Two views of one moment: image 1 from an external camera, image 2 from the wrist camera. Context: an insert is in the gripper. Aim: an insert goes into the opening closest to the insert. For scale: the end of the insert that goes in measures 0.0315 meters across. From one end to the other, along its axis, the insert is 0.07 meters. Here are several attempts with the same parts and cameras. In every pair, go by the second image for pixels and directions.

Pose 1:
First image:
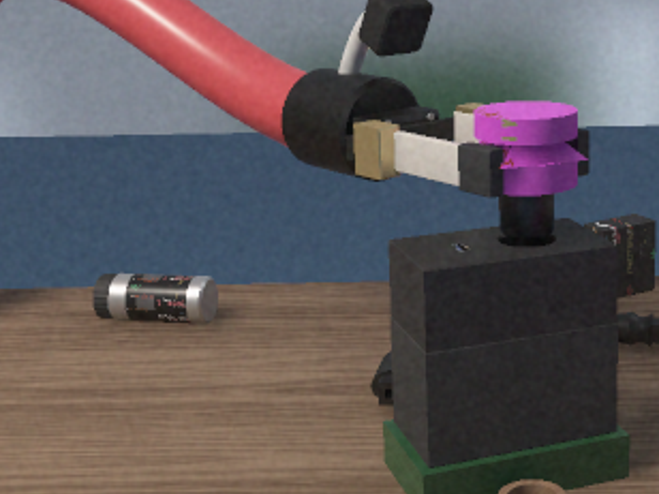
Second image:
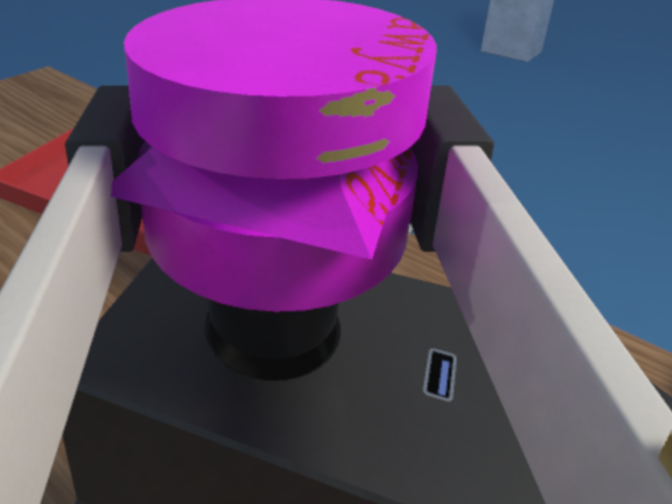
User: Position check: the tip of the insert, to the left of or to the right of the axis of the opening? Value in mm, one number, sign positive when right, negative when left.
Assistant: 0.0
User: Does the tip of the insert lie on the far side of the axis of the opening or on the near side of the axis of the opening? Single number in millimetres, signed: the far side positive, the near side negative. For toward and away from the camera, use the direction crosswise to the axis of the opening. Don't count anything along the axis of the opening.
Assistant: 0.0
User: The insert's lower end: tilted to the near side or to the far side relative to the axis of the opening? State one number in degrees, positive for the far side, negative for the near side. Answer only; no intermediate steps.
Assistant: 0
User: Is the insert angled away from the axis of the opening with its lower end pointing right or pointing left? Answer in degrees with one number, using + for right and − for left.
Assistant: 0
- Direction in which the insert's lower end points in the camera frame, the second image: [0.00, 0.89, 0.46]

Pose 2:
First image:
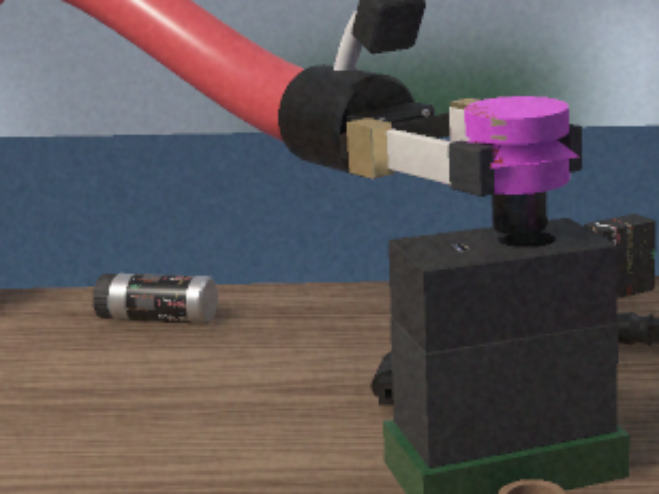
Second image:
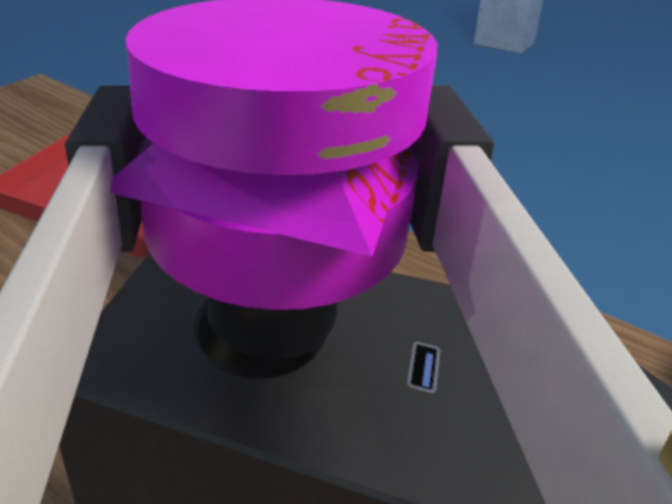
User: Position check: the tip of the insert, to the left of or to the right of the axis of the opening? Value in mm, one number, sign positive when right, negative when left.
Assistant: 2.8
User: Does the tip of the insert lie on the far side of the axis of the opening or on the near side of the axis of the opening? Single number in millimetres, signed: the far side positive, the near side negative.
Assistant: -2.9
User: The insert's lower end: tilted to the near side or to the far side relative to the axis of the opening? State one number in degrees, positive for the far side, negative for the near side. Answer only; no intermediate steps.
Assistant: -1
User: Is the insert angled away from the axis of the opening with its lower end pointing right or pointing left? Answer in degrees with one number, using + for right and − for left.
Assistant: -2
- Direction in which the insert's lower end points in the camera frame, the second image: [-0.01, 0.90, 0.44]
